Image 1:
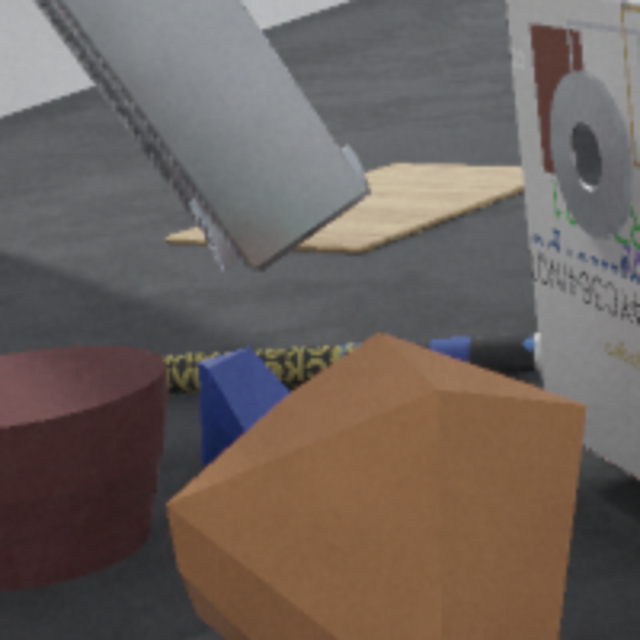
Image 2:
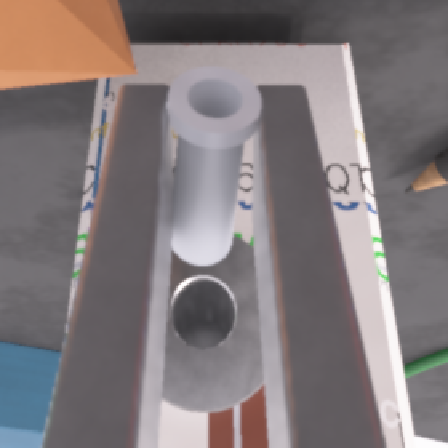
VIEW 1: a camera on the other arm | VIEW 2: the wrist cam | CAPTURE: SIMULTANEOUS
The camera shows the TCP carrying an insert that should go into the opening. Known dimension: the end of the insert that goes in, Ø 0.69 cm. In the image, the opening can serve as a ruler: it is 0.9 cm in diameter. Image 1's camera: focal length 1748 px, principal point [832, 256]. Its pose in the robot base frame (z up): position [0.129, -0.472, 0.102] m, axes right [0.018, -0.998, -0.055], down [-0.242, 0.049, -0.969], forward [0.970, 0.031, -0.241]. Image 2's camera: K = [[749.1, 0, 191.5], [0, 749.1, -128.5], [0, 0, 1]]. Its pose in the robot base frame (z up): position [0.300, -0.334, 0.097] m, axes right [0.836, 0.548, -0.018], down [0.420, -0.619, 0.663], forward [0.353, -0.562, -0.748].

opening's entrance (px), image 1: [586, 156]
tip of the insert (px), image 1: [358, 170]
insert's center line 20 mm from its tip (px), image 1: [208, 235]
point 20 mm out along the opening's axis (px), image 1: [447, 178]
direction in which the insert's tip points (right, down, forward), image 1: [0.83, -0.42, 0.37]
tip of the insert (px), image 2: [200, 237]
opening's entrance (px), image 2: [203, 311]
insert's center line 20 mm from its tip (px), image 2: [214, 98]
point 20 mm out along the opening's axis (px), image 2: [201, 253]
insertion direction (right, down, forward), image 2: [0.02, 0.75, 0.66]
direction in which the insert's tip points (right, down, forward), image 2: [-0.06, 0.90, 0.44]
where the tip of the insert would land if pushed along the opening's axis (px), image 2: [203, 334]
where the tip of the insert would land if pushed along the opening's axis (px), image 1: [583, 135]

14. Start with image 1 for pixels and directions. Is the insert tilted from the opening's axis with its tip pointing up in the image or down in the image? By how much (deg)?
up, 14°

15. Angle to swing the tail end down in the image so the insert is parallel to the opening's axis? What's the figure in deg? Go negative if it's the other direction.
-14

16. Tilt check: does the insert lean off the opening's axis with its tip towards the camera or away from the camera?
towards

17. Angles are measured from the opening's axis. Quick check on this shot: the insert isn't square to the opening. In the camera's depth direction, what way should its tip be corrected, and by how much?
Away from the camera, 8°

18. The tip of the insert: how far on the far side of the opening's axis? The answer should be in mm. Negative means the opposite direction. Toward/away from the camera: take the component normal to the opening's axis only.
0
